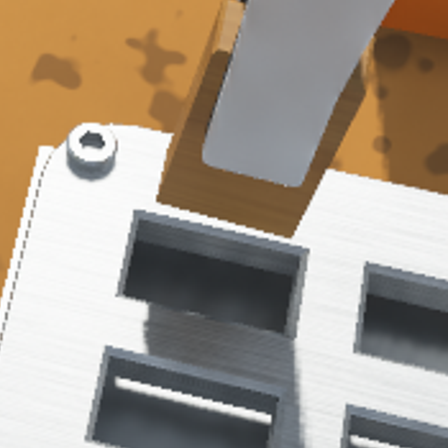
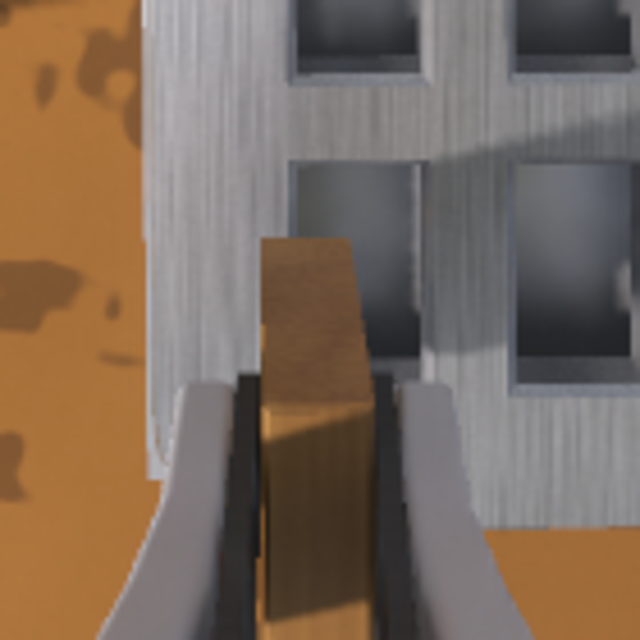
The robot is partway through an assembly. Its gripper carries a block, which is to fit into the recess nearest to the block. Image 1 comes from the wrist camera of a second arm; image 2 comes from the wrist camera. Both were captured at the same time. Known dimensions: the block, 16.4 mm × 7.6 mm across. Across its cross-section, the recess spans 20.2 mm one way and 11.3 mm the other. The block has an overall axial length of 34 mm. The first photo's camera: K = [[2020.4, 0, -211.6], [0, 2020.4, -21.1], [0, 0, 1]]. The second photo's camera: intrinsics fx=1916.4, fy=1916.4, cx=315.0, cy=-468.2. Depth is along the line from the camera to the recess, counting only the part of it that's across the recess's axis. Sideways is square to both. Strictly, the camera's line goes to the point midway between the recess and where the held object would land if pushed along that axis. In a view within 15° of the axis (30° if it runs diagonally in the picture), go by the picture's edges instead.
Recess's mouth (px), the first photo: (213,272)
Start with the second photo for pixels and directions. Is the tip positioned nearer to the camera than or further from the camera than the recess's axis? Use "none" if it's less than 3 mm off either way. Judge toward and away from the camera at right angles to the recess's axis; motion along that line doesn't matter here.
none
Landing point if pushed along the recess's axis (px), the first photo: (215,237)
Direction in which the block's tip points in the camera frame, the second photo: [-0.03, 0.03, 1.00]
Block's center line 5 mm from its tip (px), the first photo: (236,176)
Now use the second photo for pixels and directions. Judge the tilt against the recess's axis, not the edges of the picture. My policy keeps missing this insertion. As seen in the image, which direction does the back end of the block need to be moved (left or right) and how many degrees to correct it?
Left, 2 degrees
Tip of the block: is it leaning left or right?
Left.
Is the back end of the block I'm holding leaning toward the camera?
Yes.
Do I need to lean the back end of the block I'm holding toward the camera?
No.
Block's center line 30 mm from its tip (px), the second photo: (317,502)
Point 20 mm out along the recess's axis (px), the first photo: (238,185)
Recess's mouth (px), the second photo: (360,279)
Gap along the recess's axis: 10 mm
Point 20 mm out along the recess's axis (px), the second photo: (366,387)
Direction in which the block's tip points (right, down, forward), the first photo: [-0.03, 0.57, 0.82]
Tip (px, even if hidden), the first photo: (227,196)
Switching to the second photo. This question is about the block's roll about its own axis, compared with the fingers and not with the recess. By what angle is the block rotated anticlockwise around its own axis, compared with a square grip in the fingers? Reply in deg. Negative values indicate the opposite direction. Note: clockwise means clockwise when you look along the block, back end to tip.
0
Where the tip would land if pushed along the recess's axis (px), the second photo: (305,284)
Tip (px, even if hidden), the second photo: (304,334)
